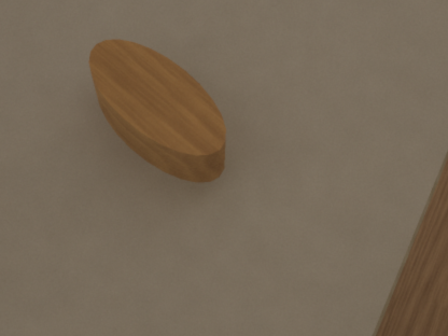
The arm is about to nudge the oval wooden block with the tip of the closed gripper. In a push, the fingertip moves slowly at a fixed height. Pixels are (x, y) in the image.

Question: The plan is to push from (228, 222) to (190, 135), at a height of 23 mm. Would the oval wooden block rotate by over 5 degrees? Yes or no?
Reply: Yes
